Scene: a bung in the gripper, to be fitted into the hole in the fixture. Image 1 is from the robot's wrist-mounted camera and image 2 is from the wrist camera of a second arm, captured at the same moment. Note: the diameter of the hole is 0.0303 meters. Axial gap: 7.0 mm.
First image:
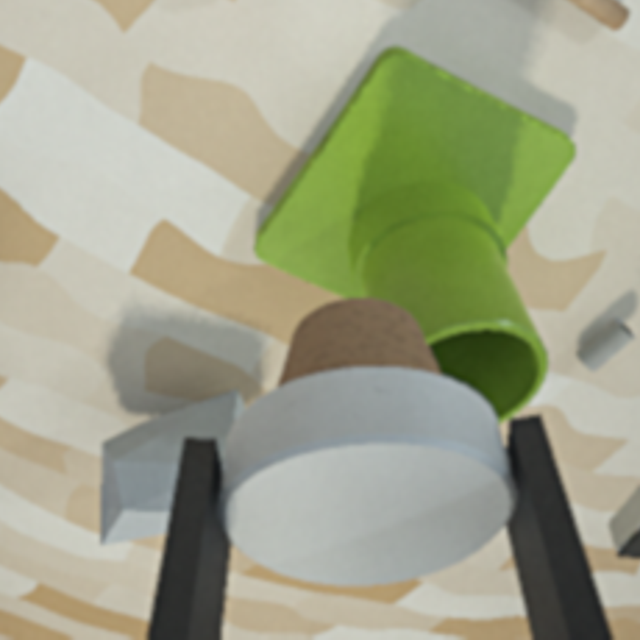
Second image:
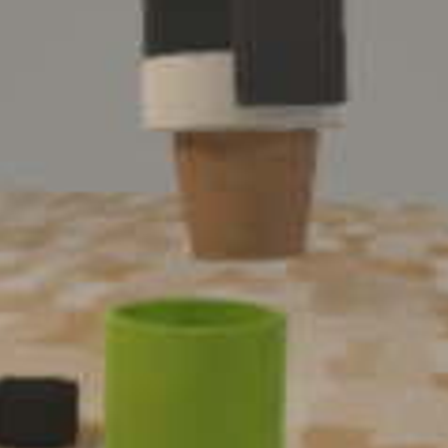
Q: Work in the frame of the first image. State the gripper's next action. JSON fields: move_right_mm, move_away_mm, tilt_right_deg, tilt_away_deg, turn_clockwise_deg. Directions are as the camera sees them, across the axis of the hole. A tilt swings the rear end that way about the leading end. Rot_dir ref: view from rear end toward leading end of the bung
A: {"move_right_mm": 18.2, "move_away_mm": 24.5, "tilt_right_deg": 3, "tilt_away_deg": -2, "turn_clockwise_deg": 0}
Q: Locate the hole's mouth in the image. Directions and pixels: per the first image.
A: (467, 383)
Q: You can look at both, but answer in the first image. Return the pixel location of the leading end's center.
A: (356, 344)
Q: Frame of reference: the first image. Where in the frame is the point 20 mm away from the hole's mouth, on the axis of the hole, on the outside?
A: (489, 450)
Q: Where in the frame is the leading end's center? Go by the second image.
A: (248, 255)
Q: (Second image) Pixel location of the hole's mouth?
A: (196, 312)
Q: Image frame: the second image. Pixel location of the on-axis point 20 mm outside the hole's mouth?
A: (198, 205)
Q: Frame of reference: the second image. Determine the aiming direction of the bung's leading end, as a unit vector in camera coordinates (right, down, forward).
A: [0.03, 0.99, 0.11]
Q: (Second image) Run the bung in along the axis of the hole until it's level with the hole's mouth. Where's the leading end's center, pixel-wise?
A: (248, 289)
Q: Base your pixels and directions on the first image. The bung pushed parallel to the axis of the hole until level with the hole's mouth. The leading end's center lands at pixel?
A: (353, 321)
